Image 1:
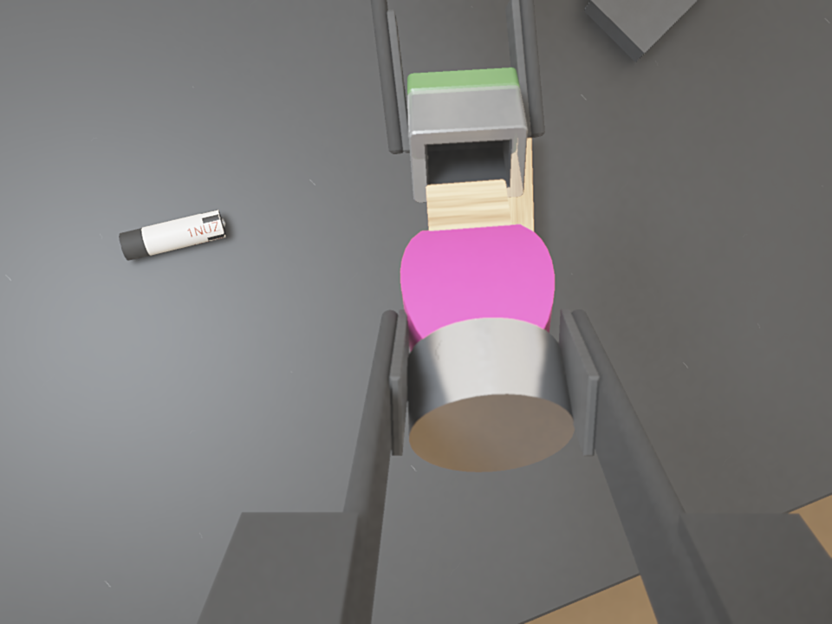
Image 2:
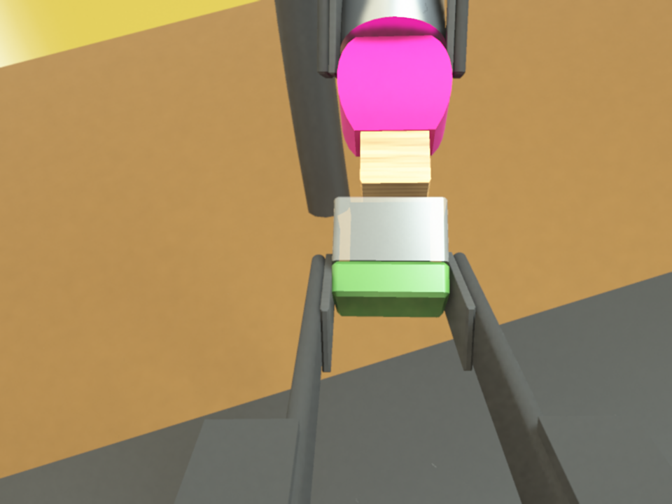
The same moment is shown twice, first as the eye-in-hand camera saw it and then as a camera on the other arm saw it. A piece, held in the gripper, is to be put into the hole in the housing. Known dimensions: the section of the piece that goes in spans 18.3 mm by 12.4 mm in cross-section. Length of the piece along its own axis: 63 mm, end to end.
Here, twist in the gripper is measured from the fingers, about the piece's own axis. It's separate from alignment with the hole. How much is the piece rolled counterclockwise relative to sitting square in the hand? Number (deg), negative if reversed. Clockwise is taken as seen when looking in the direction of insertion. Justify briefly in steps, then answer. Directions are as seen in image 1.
Across its tip, its midline runs from (429,203) to (502,198)
Square in the fingers, that would run from (429,202) to (502,199)
So it's rolled about 2° counterclockwise
Answer: +2
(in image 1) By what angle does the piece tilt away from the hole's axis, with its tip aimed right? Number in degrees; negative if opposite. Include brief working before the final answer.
Tip at (465,201)
50 mm back along its center line: (485,376)
If it were straight, that would be at (481,370)
The difference has a component of 2.8 px right
At about 5.05 px/mm, that's 2.8 / 5.05 = 0.6 mm
Its tail end leans asin(0.6 / 50) = 1° that way, so its tip points left
Answer: -1
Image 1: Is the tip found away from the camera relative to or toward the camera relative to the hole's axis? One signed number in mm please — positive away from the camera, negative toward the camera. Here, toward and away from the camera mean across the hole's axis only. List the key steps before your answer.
Image 1: tip at (465,201), hole at (468,166)
Image 2: tip at (394,193), hole at (390,213)
Let g be the gap along the axis, d the offset away from image 1's camera, and s the offset to the right in image 1
s ≈ -1.4 mm
In image 1 it looks 8.0 mm out along the axis: 0.63 g + 0.77 d = 8.0
In image 2 it looks 5.5 mm out along the axis: 0.92 g - 0.39 d + 0.03 s = 5.5
Solving: g = 7.7 mm, d = 4.1 mm
Answer: +4.1
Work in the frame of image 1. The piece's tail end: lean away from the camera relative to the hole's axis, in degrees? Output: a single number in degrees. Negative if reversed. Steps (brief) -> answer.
If it were straight, the piece would be seen about 42° from end-on
It's seen about 44° from end-on
Its tail end leans 44 - 42 = 2° away from the camera, so its tip points toward the camera
Answer: +2
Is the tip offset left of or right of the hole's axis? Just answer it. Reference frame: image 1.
left
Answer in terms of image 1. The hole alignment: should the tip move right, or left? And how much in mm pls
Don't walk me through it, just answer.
right, 1.4 mm
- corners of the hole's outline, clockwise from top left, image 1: (426,145), (510,141), (508,186), (429,190)
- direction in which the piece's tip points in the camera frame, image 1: [-0.04, -0.79, 0.61]
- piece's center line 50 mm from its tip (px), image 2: (393,43)
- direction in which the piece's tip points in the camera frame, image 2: [-0.02, 0.93, -0.37]
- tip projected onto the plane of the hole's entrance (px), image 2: (394,219)
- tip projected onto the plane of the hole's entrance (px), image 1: (463,180)
